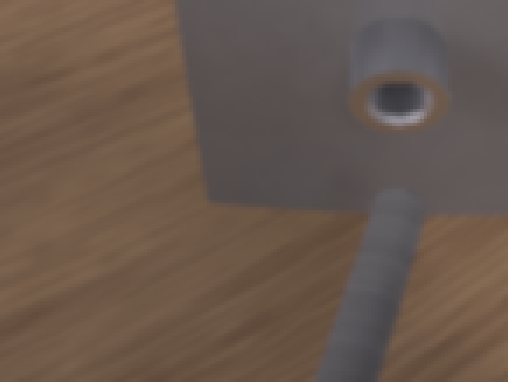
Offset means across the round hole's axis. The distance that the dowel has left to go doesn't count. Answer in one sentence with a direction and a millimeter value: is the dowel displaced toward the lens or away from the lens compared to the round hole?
It is displaced 5 mm away from the lens.
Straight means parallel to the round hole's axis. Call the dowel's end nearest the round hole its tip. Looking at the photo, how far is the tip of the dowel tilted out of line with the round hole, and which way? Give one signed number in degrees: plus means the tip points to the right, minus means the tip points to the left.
14°
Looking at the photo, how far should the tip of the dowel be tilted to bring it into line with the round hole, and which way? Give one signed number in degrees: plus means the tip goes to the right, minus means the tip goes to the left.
-14°
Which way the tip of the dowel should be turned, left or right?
It should be turned to the left.
